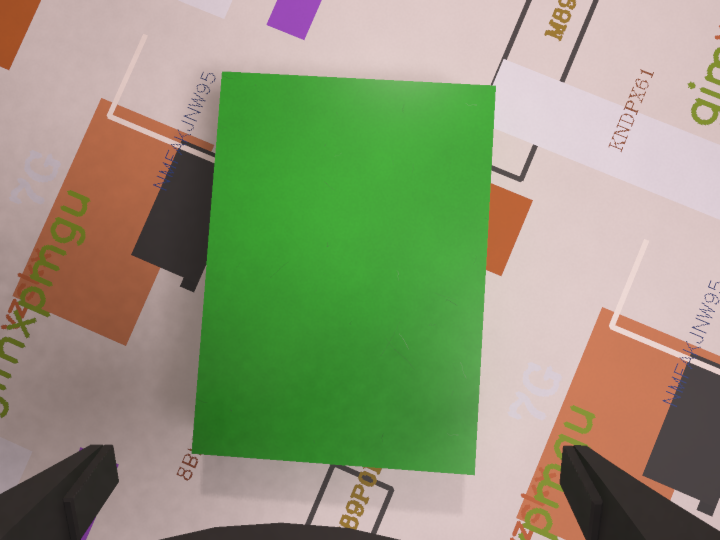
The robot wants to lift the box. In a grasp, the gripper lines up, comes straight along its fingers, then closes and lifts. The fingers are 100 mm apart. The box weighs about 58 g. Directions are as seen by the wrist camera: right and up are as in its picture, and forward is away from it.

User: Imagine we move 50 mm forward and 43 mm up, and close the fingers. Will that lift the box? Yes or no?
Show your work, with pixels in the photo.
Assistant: Open fingertips: [183, 274] and [506, 271]
Their height above the table: 18 mm
Way in: clear.
The fingers overlap it by 9 mm from their tips.
Width at the pads: 83 mm
Once gripped, the pads press on it about 5° from head-on.
Weight: about 58 g
Center of mass: [347, 270]
The pads can hold that.
Answer: Yes
